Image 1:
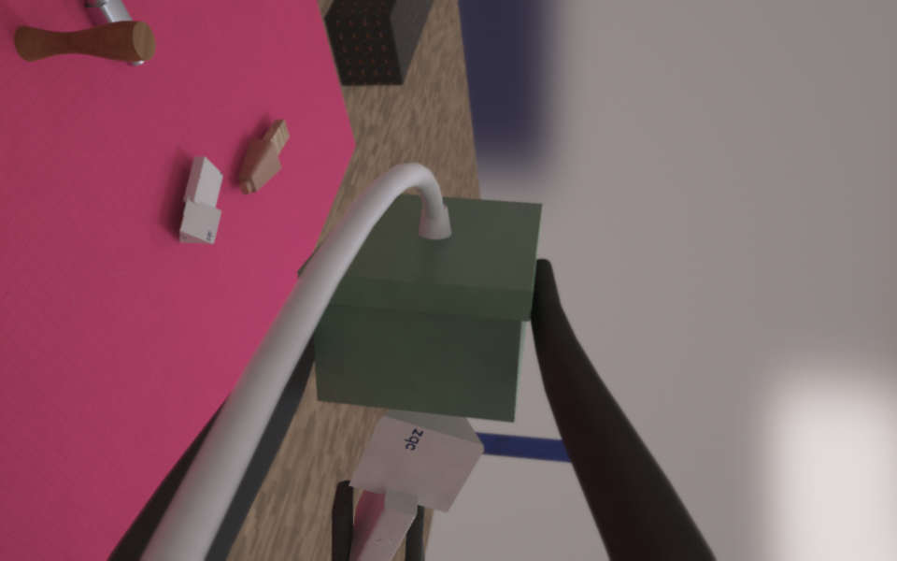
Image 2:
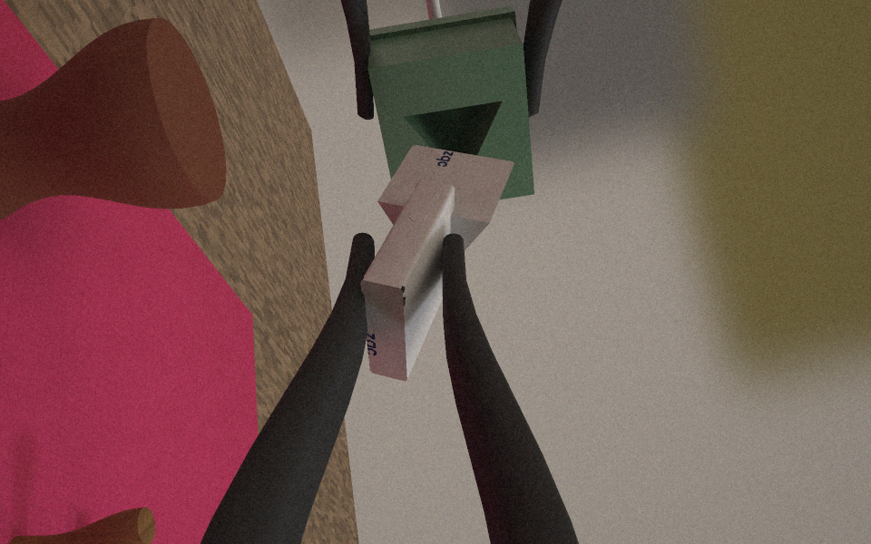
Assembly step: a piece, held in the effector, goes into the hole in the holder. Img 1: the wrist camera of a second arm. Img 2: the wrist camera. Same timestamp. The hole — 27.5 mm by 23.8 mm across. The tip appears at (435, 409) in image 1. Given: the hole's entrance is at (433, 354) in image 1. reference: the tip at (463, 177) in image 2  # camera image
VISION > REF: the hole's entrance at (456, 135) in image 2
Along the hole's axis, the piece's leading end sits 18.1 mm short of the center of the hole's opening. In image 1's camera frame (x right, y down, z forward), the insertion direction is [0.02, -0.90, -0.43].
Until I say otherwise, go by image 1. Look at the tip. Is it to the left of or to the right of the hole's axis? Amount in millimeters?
0.6 mm right
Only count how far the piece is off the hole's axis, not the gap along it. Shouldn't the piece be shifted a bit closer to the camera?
Yes
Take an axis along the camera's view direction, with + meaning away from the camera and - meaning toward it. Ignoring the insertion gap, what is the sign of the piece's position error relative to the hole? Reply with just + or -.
+
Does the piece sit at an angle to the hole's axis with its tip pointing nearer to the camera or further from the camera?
nearer
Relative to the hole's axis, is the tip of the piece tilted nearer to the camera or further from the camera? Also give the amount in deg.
8.2° nearer
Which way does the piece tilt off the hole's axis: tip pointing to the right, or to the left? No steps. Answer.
right
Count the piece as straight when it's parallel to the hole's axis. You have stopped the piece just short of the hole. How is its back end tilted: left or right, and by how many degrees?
Left, 20.2°
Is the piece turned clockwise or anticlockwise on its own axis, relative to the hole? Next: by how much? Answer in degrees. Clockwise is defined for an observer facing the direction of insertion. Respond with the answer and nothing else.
9.3° clockwise
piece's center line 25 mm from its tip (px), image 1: (402, 473)
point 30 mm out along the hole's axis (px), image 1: (432, 457)
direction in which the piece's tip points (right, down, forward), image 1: [0.36, -0.78, -0.51]
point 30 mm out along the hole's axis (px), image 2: (465, 186)
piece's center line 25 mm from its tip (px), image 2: (434, 235)
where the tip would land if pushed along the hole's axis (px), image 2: (457, 147)
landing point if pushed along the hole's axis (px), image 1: (436, 346)
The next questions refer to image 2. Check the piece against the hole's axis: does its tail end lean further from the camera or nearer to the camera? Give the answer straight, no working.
further
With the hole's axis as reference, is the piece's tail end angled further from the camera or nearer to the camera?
further
